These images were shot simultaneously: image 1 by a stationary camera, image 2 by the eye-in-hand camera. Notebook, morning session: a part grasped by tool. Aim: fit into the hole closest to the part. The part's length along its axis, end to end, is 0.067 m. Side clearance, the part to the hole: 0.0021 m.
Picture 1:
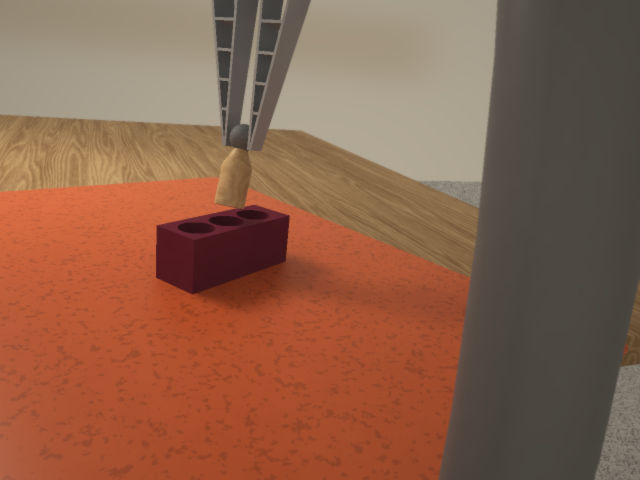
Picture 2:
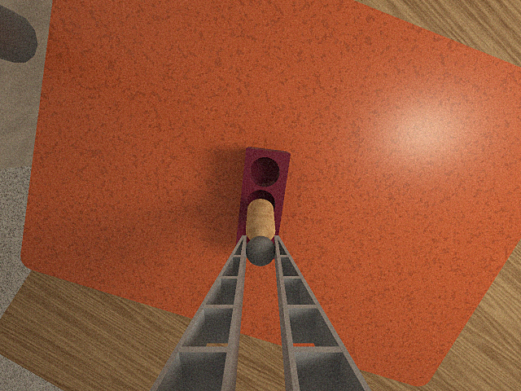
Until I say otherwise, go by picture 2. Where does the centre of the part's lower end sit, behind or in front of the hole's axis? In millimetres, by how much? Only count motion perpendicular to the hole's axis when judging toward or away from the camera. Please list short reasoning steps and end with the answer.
Picture 2: leading end at (260, 209), hole at (260, 204)
Picture 1: leading end at (229, 206), hole at (226, 220)
Let g be the gap along the axis, d the offset away from picture 2's camera, and s the offset to the right in picture 2
s ≈ 0.1 mm
In picture 2 it looks 5.4 mm out along the axis: 0.26 g + 0.96 d = 5.4
In picture 1 it looks 12.1 mm out along the axis: 0.96 g + 0.22 d + 0.19 s = 12.1
Solving: g = 12.0 mm, d = 2.4 mm
Final answer: behind, 2.4 mm
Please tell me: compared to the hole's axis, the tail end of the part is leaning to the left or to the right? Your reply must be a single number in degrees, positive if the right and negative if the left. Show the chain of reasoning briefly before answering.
Leading end at (260, 209)
50 mm back along its center line: (260, 245)
If it were straight, that would be at (259, 229)
The difference has a component of 2.0 px to the right
At about 1.33 px/mm, that's 2.0 / 1.33 = 1.5 mm
Its tail end leans asin(1.5 / 50) = 2° that way, so its leading end points to the left
Final answer: 2
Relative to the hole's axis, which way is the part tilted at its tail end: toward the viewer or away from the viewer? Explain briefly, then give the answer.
If it were straight, the part would be seen about 17° from end-on
It's seen about 32° from end-on
Its tail end leans 32 - 17 = 15° away from the viewer, so its leading end points toward the viewer
Final answer: away
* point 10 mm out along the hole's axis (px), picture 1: (227, 209)
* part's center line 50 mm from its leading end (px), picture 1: (241, 145)
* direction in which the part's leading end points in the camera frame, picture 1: [-0.22, 0.97, 0.06]
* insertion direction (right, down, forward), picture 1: [-0.10, 0.94, 0.31]
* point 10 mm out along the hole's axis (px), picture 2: (260, 206)
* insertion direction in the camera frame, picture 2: [0.02, -0.23, 0.97]
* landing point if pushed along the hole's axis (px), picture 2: (260, 206)
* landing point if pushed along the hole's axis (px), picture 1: (228, 220)
